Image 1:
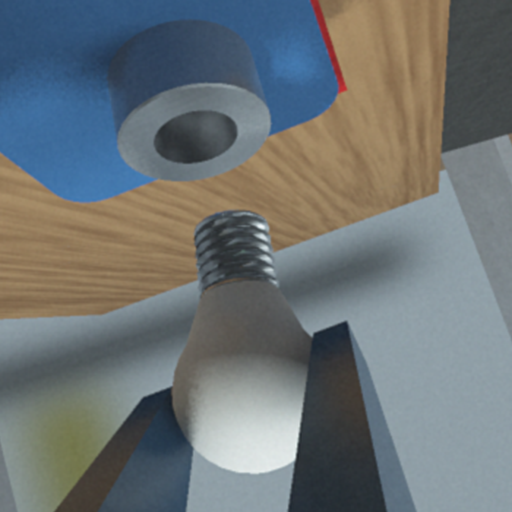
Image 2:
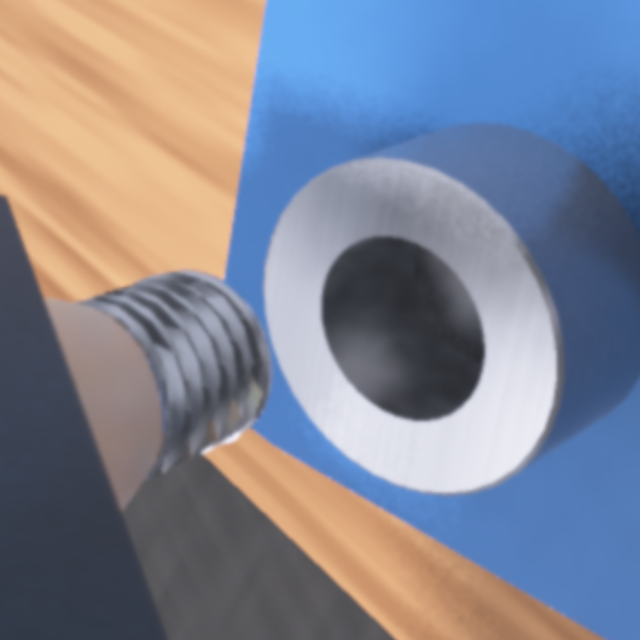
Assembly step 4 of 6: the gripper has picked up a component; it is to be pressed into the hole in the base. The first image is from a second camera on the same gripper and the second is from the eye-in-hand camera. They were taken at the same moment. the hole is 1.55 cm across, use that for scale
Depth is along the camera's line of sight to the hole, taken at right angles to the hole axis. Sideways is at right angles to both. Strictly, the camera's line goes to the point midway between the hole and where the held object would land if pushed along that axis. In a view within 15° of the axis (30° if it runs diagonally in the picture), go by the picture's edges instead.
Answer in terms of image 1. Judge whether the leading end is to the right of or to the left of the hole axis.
Right

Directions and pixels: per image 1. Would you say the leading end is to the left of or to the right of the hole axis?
Right

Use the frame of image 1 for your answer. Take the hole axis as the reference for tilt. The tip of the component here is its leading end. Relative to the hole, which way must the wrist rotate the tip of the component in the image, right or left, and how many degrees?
Left, 5 degrees

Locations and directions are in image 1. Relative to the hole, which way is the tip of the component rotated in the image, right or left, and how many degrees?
Right, 5 degrees

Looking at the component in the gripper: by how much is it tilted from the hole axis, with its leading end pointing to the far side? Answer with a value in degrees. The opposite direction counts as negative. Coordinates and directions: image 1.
+1

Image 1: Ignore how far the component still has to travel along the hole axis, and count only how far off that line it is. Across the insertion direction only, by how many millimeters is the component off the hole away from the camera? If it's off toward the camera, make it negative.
+6.9 mm
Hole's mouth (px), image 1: [196, 138]
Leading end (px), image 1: [230, 228]
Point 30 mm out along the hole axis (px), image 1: [230, 286]
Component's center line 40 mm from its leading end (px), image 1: [260, 455]
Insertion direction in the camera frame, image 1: [-0.24, -0.86, 0.45]
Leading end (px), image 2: [202, 353]
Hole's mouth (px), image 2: [399, 328]
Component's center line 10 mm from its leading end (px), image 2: [120, 385]
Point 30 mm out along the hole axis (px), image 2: [150, 450]
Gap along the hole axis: 16.0 mm
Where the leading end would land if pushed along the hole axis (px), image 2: [326, 298]
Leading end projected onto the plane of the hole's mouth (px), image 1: [213, 156]
